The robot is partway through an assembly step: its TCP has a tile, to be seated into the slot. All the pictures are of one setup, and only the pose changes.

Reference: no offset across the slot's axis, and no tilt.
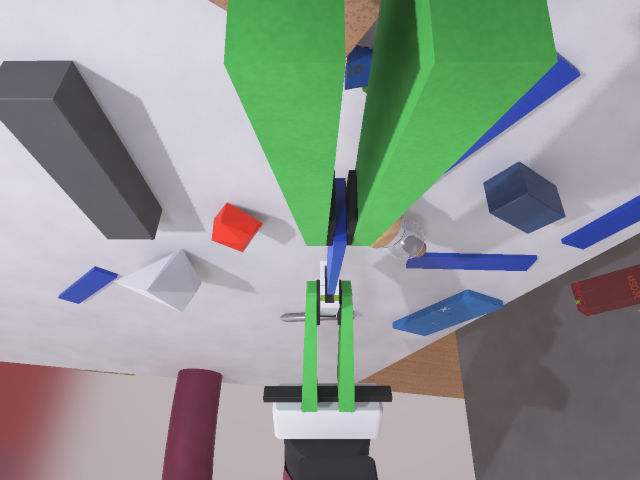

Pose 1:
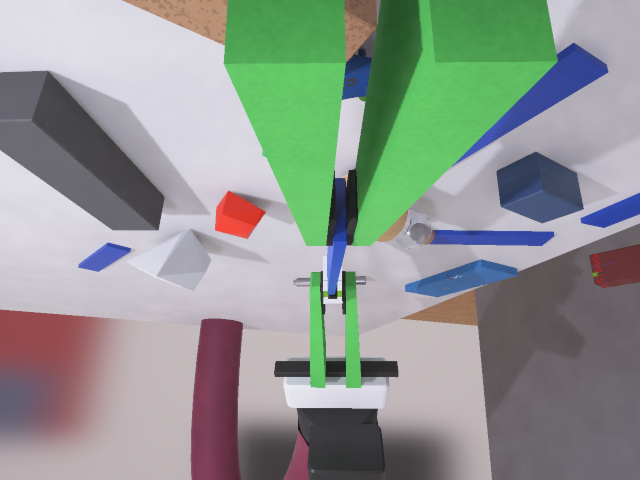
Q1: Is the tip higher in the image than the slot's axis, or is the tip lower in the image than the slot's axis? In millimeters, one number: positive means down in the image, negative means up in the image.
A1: -2
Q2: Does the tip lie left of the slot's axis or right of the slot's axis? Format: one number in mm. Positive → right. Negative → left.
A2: 0
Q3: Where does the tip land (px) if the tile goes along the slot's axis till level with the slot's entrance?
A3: (331, 276)
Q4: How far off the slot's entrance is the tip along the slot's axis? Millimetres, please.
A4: Hard to tell when looking along the axis: probably 13 to 38 mm. A look from the side would settle it.

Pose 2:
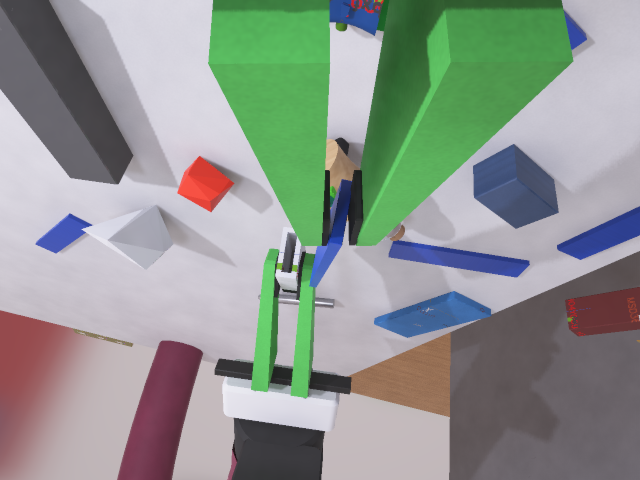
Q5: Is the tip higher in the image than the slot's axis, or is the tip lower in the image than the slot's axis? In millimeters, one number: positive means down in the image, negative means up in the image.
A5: 9
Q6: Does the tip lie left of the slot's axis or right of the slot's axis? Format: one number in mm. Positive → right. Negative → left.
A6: 14
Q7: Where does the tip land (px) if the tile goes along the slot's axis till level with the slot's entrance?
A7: (316, 268)
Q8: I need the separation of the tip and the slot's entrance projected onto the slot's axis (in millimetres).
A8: 2 mm

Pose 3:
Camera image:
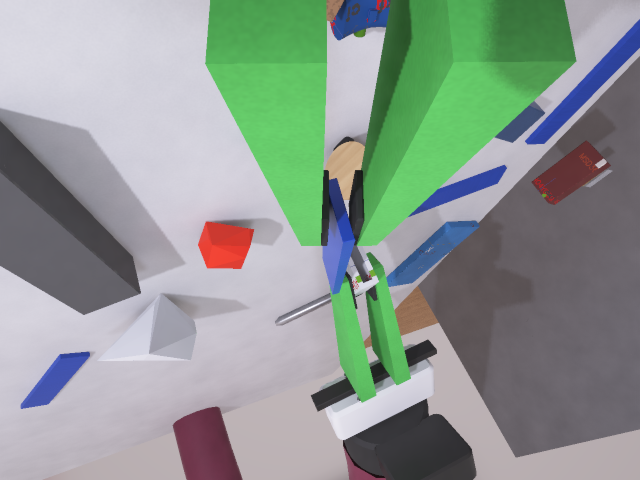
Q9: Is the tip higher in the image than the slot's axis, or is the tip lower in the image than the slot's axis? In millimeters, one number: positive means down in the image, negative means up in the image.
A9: 7
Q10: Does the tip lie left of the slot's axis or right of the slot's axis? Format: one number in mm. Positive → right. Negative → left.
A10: -15
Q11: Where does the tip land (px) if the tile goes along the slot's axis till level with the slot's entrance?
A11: (330, 275)
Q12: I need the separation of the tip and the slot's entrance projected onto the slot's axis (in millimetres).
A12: 1 mm

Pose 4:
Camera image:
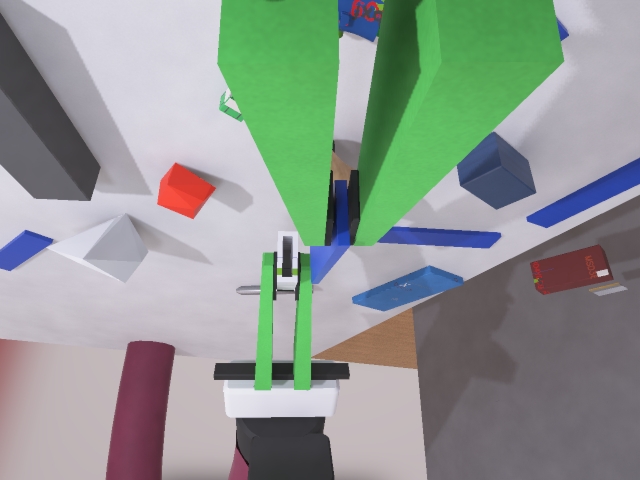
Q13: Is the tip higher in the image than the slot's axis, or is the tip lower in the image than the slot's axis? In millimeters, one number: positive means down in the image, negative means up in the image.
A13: 5
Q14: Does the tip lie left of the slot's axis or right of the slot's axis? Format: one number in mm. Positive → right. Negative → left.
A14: 14
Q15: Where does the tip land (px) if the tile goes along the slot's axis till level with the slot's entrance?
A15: (313, 265)
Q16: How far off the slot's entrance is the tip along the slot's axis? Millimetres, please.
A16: Hard to tell when looking along the axis: probably 0 to 18 mm. A look from the side would settle it.

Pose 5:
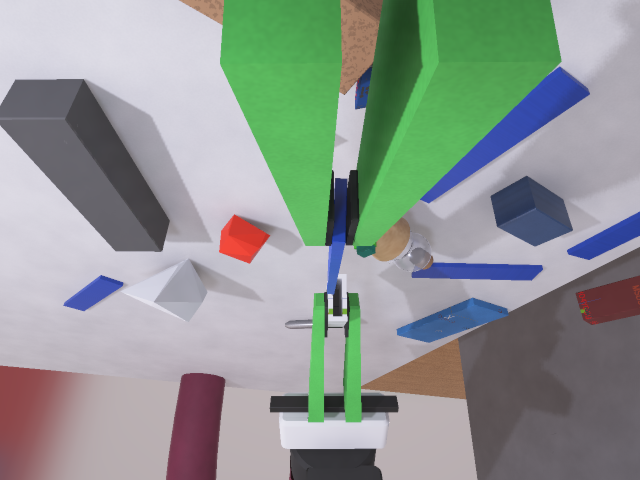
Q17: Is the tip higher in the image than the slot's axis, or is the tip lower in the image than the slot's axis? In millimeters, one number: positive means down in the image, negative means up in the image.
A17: -7
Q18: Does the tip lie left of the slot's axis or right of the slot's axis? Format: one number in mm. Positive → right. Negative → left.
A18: -4
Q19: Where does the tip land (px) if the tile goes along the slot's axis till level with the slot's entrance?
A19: (329, 284)
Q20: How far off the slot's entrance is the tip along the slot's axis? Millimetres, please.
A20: Hard to tell when looking along the axis: probably 18 to 43 mm. A look from the side would settle it.

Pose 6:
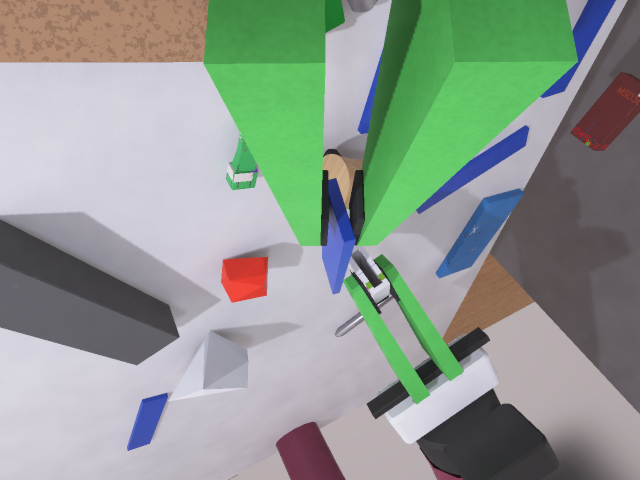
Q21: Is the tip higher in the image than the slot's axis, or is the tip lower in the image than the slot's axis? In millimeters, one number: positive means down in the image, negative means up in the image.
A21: 4
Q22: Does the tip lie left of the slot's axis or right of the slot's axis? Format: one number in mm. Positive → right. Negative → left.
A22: -18
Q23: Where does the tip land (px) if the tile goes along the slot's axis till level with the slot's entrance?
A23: (332, 277)
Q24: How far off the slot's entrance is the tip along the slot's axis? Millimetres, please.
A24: Hard to tell when looking along the axis: probably 0 to 20 mm. A look from the side would settle it.

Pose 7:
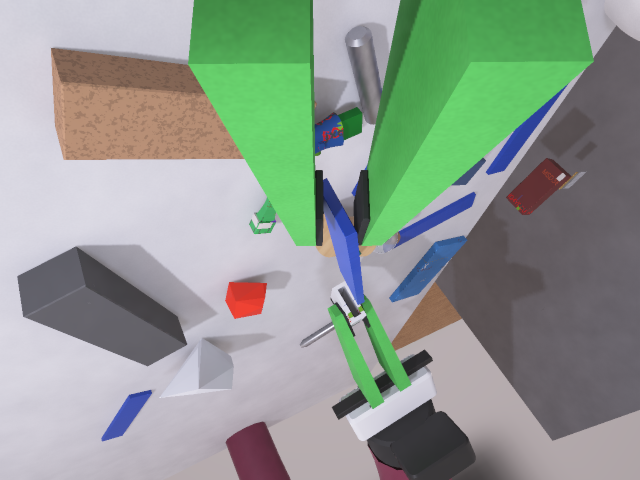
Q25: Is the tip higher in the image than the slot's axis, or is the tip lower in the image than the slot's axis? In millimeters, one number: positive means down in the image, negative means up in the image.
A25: 2
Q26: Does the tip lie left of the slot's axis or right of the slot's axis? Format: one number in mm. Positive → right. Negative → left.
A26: -4
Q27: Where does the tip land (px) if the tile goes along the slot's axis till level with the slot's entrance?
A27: (343, 304)
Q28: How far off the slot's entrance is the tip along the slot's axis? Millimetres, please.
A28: Hard to tell when looking along the axis: probably 59 to 89 mm. A look from the side would settle it.
